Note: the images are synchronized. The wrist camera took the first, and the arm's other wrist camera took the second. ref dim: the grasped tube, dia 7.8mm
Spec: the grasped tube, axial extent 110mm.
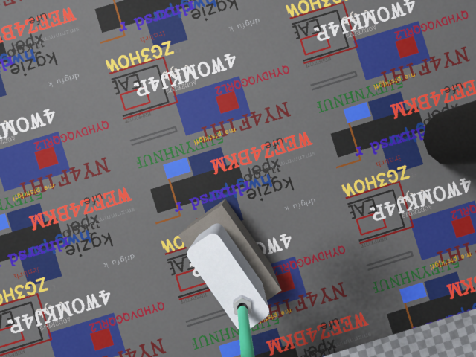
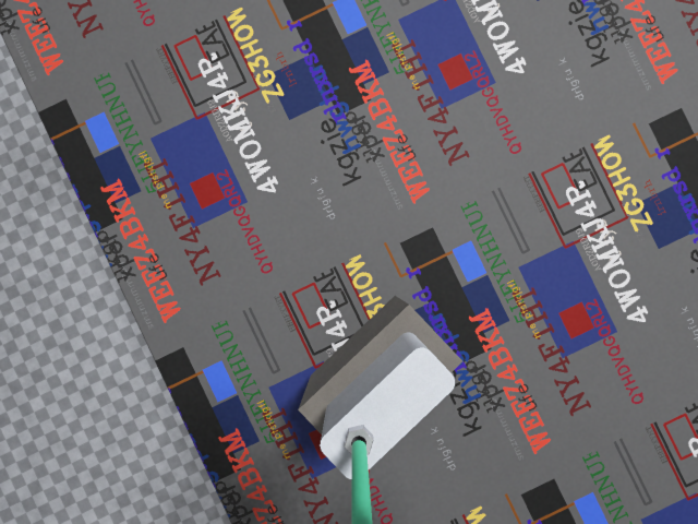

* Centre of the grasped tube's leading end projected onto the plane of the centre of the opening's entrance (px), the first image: (242,308)
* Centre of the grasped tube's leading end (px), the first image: (242,311)
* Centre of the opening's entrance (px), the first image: (242,307)
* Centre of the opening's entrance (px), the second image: (358,443)
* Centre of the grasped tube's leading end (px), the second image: (359,447)
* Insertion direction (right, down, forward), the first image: [0.00, 0.01, 1.00]
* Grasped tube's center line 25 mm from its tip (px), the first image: (244,329)
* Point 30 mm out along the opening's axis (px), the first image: (243,329)
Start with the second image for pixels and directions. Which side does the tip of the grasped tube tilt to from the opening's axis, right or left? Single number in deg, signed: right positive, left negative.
+0.2
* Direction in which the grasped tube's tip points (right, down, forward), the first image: [-0.04, 0.00, 1.00]
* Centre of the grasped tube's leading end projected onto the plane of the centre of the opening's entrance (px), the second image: (358,443)
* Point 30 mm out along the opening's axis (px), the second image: (360,472)
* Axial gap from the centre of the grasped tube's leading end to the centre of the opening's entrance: 5.1 mm
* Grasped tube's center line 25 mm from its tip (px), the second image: (360,474)
